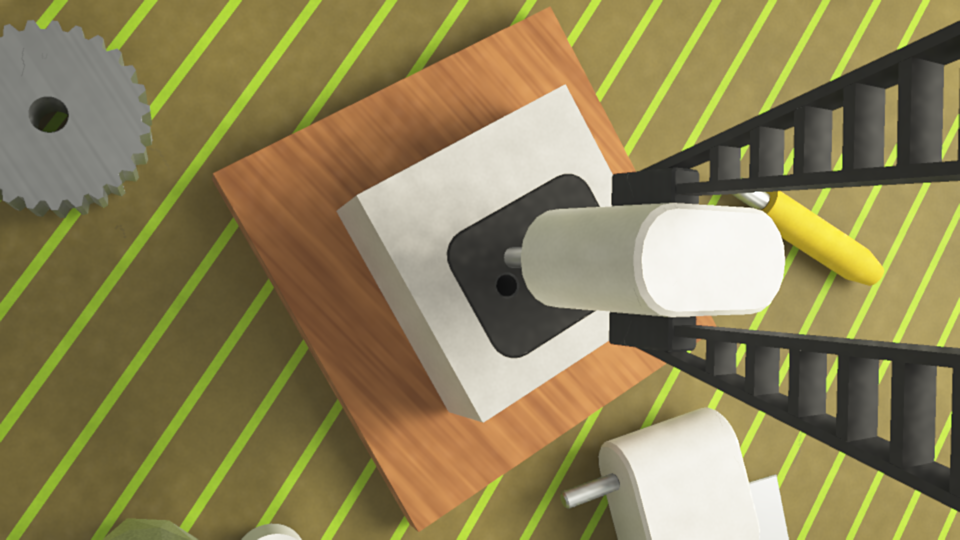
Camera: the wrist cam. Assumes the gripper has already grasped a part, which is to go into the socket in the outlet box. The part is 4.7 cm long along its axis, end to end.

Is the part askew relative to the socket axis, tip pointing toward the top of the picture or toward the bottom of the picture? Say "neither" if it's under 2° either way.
Up
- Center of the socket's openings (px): (542, 264)
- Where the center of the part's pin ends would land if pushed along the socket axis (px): (540, 259)
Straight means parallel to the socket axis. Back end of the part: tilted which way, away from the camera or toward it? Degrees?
Away from the camera, 15°
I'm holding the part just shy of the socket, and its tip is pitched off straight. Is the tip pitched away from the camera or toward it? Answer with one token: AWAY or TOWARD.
TOWARD
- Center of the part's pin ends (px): (546, 258)
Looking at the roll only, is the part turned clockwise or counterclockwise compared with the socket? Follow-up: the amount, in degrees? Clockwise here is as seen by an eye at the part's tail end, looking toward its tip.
29° clockwise
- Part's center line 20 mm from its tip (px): (610, 259)
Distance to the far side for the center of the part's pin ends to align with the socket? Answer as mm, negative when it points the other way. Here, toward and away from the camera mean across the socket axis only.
0.2
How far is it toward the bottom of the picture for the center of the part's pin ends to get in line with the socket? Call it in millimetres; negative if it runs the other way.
1.2
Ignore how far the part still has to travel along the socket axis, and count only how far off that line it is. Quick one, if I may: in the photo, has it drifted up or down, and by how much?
Up, 1.2 mm
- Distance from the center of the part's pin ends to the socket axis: 1.2 mm
